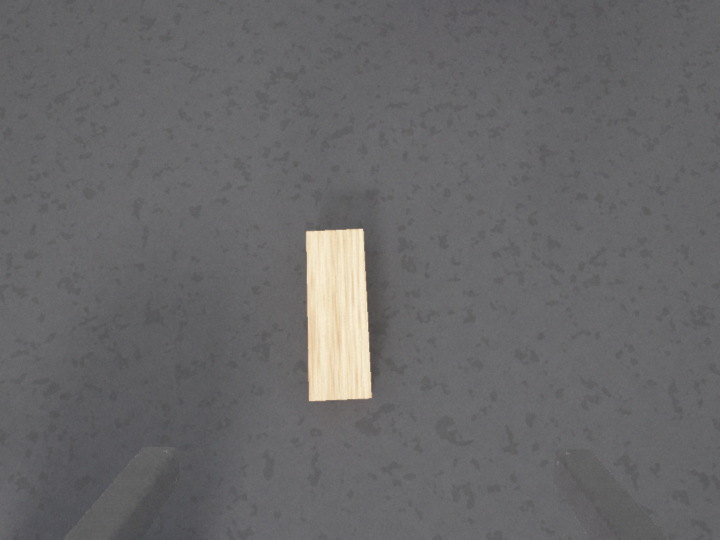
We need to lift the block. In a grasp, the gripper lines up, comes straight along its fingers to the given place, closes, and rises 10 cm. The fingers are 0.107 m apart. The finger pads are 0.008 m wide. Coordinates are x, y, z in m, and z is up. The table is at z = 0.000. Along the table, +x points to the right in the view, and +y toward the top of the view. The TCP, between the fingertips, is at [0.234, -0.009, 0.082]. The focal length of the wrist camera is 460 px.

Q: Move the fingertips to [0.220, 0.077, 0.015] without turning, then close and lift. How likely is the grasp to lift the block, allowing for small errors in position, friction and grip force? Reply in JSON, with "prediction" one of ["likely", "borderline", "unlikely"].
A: {"prediction": "likely"}

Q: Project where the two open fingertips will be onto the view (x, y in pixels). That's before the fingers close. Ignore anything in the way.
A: [224, 249] and [448, 249]

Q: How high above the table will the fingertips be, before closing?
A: 0.015 m
